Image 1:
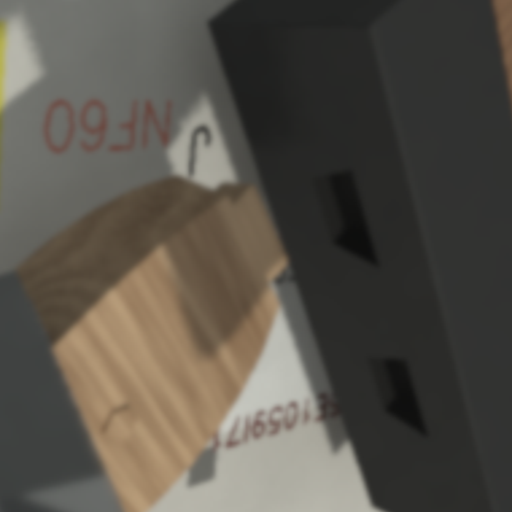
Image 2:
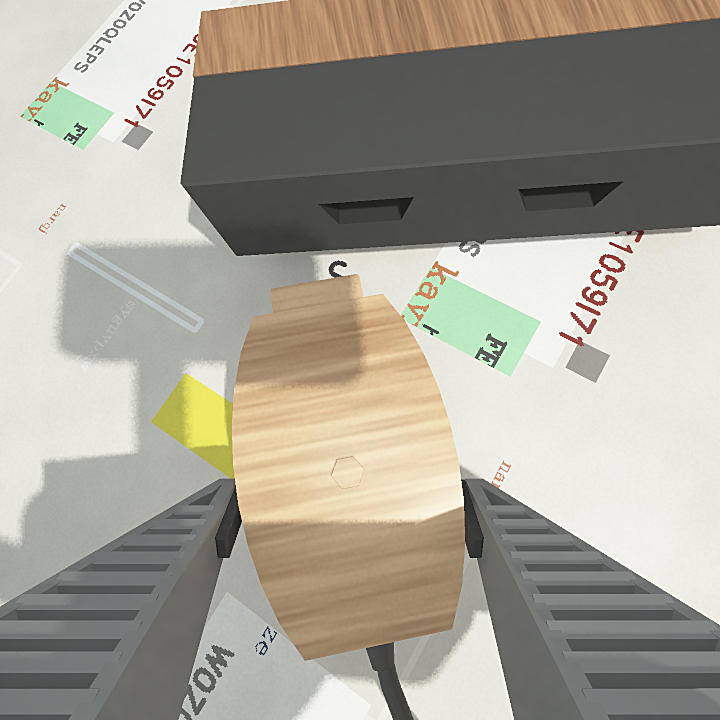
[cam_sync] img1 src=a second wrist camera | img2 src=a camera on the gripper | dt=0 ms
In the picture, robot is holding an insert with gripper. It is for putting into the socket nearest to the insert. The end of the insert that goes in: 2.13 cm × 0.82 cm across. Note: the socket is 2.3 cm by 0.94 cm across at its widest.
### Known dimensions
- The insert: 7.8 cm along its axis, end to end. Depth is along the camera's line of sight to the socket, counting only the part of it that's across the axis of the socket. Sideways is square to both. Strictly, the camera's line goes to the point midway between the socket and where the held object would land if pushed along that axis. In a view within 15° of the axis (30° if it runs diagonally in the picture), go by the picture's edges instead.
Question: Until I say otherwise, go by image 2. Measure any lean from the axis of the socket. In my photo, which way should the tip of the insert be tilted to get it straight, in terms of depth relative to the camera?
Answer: Away from the camera
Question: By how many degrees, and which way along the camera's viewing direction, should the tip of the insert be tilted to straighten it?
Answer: 5° away from the camera
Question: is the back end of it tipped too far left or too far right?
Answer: right
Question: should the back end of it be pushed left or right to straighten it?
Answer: left
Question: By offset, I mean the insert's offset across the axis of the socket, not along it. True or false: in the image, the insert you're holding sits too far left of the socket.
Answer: True
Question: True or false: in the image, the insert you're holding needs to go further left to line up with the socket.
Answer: False
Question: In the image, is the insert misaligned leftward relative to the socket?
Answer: Yes
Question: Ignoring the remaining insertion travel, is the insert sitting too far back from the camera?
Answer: Yes.
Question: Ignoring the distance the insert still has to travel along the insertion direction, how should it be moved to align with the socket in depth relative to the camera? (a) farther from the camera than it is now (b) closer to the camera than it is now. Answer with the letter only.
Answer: b
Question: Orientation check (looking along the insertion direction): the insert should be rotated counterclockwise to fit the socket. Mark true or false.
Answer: True
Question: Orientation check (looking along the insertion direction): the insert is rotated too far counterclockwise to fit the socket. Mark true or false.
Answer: False
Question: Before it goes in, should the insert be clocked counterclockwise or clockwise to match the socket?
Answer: counterclockwise
